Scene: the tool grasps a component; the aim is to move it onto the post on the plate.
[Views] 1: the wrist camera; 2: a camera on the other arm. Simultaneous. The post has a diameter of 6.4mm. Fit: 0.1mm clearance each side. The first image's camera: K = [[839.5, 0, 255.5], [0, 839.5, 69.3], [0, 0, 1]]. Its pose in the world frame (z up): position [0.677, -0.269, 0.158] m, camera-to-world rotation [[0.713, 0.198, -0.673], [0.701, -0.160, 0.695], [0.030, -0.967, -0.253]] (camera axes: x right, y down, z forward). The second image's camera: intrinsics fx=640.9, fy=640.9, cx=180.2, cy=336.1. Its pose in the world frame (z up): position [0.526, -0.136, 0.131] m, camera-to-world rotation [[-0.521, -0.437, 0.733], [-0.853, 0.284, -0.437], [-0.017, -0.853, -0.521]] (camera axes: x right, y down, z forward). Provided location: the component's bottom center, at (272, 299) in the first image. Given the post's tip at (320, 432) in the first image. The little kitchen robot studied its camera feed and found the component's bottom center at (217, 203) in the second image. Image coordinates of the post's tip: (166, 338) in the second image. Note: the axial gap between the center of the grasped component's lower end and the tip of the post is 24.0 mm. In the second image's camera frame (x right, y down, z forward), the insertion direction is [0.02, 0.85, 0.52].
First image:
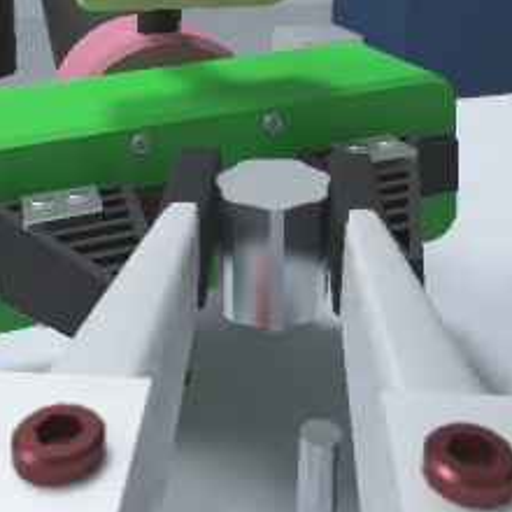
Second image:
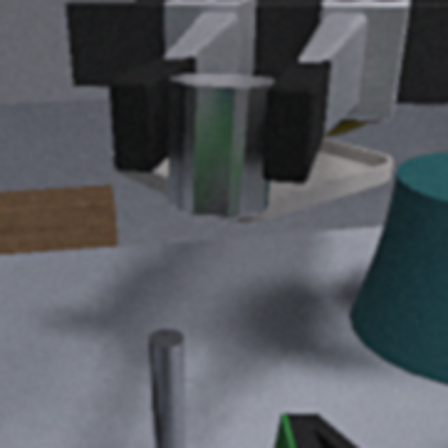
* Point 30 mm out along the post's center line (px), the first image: (331, 251)
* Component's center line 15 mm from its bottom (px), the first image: (273, 203)
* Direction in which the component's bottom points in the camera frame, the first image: [0.00, 0.95, 0.31]
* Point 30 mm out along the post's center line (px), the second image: (160, 168)
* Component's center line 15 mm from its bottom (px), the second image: (223, 102)
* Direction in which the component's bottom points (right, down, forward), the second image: [-0.03, 0.88, 0.48]
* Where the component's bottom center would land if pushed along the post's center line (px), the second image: (215, 334)
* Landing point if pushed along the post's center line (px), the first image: (266, 444)
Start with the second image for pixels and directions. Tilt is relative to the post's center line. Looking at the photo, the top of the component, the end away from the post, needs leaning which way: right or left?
left
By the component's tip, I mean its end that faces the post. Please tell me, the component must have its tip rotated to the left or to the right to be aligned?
To the right.
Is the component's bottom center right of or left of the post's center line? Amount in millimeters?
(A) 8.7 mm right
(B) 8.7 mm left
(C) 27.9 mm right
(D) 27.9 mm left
A
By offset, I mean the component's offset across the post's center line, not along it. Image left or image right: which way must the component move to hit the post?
Image left
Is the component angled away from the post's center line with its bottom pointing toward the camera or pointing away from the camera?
Toward
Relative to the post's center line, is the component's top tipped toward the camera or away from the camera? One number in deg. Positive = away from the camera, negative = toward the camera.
3
